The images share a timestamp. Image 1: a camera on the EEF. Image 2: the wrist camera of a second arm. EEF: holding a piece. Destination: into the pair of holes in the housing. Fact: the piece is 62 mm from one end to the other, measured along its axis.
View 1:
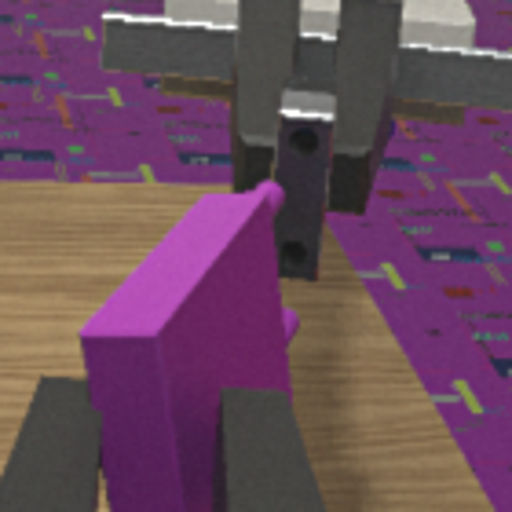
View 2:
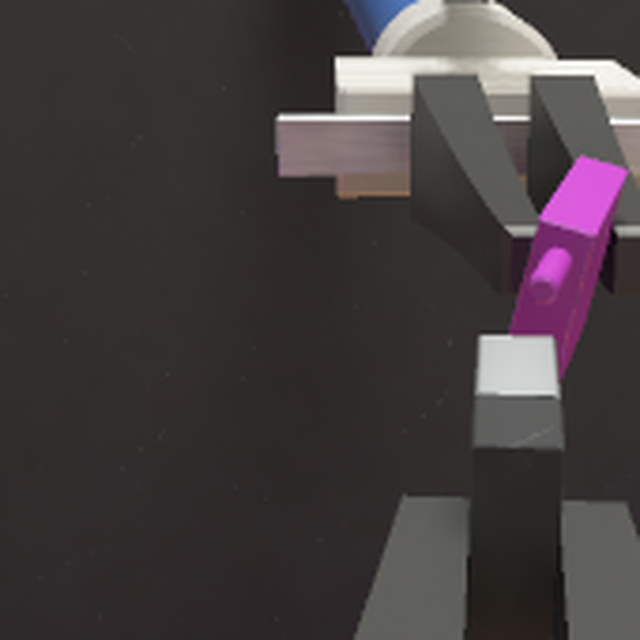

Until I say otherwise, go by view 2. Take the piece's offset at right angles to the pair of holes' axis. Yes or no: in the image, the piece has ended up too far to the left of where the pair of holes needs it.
No
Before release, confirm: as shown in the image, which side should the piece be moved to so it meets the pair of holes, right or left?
Left
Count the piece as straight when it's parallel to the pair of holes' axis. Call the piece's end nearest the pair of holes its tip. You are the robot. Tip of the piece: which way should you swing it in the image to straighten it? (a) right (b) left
a
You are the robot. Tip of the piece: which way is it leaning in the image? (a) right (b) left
b
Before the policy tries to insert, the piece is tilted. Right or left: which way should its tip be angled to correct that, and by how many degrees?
Right, 10 degrees
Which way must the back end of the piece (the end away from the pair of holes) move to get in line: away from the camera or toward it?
Toward it
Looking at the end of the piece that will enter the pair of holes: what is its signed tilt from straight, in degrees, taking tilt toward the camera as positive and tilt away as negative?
4°
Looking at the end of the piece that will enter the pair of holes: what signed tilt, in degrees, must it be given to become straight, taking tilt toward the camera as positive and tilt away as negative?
-4°
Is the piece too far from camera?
Yes
